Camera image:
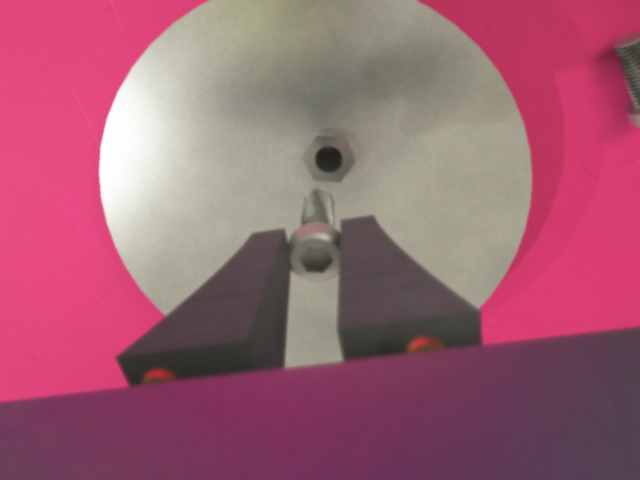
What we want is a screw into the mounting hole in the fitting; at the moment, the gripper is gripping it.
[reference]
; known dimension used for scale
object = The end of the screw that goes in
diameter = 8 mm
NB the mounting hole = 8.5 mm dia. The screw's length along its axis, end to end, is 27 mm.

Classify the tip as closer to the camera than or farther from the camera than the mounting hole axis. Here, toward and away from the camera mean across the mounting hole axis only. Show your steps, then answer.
Tip at (318, 200), mounting hole at (328, 159)
Gap along the axis ≈ 29.3 mm
Pushed straight in, it lands at (321, 161)
Its miss has a component of 2.7 px farther from the camera
Scale that way ≈ 3.13 px/mm
Offset = 2.7 / 3.13 = 0.9 mm
Answer: farther
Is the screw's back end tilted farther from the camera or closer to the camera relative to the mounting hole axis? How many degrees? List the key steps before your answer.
If it were straight, the screw would be seen about 24° from end-on
It's seen about 27° from end-on
Its back end leans 27 - 24 = 3° farther from the camera, so its tip points closer to the camera
Answer: 3° farther
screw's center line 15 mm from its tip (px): (317, 230)
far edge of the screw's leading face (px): (317, 214)
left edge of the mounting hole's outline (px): (314, 158)
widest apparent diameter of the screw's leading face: 30 px
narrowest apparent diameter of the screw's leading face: 27 px
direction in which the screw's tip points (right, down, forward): [0.01, -0.52, 0.85]
